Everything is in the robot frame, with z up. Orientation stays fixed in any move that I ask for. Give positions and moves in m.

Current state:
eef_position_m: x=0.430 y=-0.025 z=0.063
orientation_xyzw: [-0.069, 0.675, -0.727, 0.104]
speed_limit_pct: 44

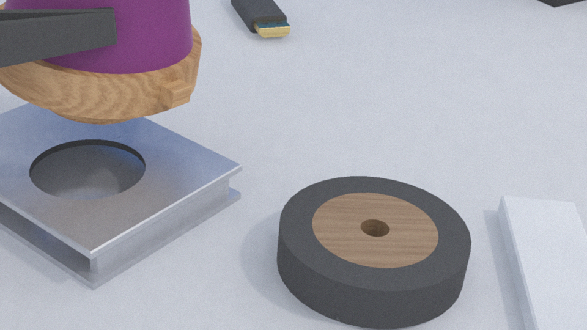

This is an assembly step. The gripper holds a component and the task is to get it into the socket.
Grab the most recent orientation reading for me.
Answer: [-0.069, 0.675, -0.727, 0.104]
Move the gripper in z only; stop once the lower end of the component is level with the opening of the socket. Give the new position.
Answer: x=0.430 y=-0.025 z=0.048
